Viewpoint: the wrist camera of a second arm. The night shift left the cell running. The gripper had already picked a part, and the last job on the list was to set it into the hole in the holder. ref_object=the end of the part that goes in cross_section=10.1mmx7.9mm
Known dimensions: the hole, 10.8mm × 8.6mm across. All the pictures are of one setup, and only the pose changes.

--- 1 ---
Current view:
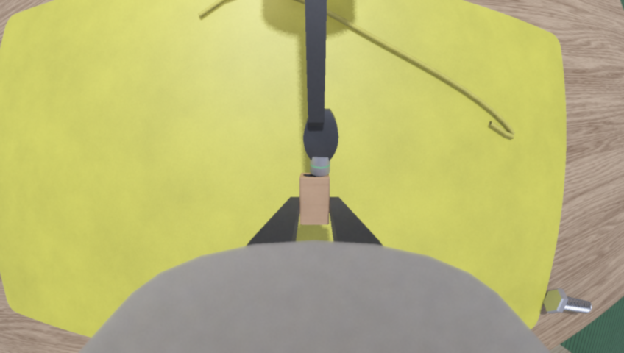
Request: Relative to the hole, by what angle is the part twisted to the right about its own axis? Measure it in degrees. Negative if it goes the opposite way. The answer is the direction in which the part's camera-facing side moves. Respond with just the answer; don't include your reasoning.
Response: -1
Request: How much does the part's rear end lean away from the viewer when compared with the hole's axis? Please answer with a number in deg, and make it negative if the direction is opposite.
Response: -17
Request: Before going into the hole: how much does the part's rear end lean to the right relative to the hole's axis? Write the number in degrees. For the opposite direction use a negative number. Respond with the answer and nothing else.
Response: 1
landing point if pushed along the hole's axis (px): (319, 174)
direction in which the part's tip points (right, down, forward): [-0.02, 0.88, 0.47]

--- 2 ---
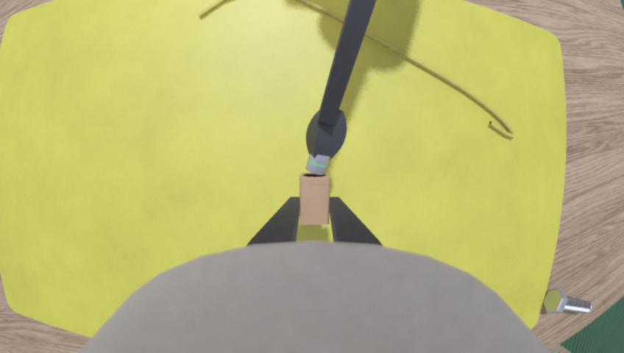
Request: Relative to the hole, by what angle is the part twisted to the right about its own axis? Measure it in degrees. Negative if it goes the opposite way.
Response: 32
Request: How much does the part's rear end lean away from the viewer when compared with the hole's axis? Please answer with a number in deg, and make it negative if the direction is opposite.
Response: -8
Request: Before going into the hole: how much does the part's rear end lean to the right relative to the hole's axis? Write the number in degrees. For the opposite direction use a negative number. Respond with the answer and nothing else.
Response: 16
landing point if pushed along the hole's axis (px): (315, 175)
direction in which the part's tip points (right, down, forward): [-0.28, 0.91, 0.32]

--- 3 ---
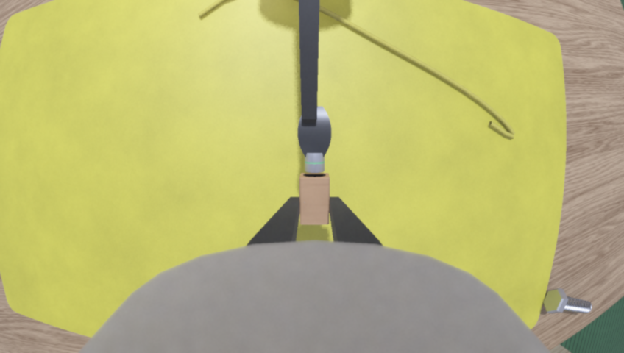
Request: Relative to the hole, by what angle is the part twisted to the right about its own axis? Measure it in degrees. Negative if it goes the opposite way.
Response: 0
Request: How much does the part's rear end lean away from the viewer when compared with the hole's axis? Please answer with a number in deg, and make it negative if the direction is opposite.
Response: 0
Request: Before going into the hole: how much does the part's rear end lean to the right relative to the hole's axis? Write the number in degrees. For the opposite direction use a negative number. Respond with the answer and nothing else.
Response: 0
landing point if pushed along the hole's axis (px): (314, 174)
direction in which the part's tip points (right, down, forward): [0.00, 0.98, 0.20]

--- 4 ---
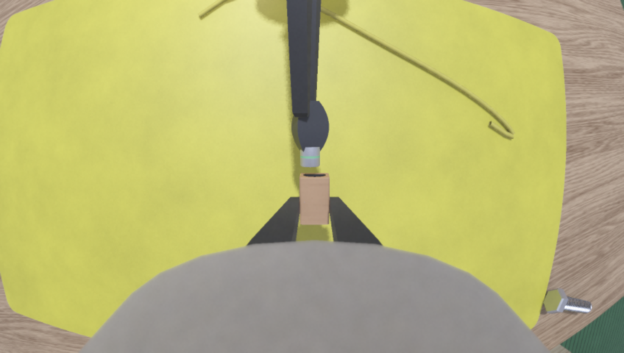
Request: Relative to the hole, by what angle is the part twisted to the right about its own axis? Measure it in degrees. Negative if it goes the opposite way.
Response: 22
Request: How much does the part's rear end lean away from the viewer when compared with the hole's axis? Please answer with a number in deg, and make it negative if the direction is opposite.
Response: 0
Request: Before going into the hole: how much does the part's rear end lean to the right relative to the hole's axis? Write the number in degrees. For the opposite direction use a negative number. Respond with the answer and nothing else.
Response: 0
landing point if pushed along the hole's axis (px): (310, 174)
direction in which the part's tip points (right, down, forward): [0.00, 0.98, 0.20]

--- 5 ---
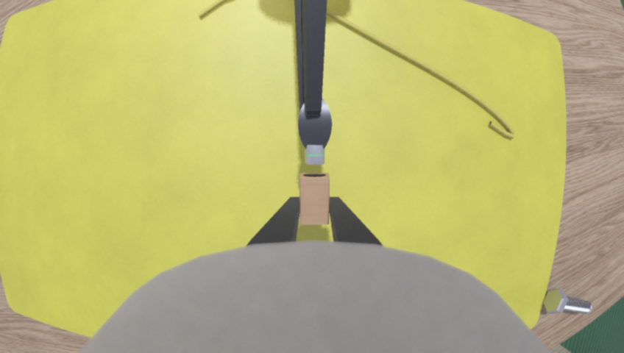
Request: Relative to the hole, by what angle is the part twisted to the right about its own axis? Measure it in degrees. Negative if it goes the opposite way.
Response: 0
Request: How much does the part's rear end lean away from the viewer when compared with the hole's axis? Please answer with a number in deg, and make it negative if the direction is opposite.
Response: 0
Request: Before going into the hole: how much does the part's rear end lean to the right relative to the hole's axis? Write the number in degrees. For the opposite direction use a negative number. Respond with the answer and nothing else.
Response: 0
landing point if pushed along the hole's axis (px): (314, 174)
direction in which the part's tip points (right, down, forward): [0.00, 0.98, 0.19]

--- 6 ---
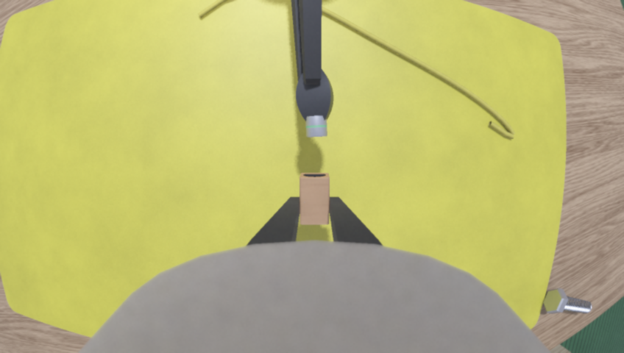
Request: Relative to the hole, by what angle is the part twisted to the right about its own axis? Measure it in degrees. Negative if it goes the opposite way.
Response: -11
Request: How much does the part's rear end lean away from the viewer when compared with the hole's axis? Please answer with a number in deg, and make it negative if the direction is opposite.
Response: 3
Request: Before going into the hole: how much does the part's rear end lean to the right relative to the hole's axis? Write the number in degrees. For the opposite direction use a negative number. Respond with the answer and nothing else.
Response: -2
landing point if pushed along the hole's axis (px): (316, 177)
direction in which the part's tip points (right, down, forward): [0.04, 0.99, 0.14]

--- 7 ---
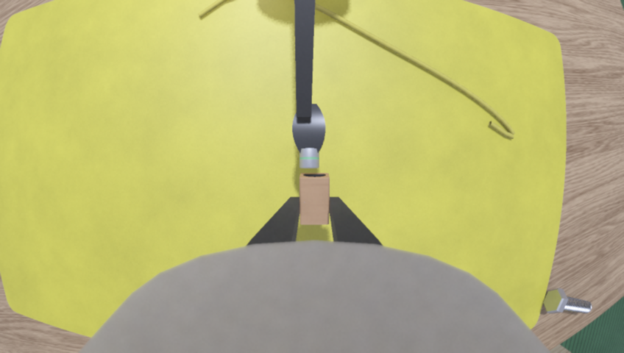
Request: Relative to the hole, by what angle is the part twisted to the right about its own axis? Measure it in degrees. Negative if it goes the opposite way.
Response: -2
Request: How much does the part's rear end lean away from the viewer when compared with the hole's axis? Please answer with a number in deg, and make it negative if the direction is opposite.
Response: 10
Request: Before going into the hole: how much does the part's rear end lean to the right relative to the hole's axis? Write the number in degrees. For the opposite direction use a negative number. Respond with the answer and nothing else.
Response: 0
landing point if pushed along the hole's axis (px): (309, 174)
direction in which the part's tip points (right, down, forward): [0.00, 1.00, 0.03]

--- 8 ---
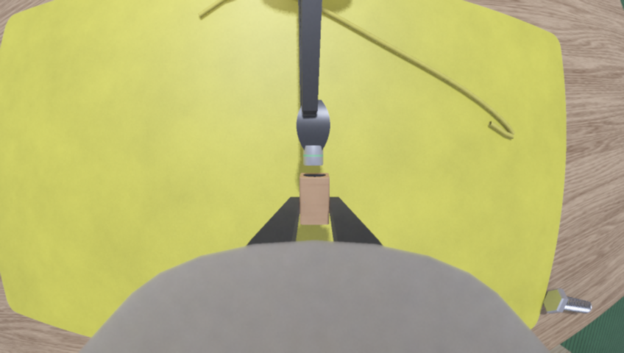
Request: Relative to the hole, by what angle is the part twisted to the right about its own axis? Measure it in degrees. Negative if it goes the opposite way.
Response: -1
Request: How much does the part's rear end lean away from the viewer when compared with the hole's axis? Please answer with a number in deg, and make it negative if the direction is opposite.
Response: 5
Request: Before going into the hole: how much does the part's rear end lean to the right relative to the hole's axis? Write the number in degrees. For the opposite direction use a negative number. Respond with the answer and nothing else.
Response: 0
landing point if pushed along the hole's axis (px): (313, 175)
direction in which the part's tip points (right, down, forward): [0.00, 0.99, 0.11]
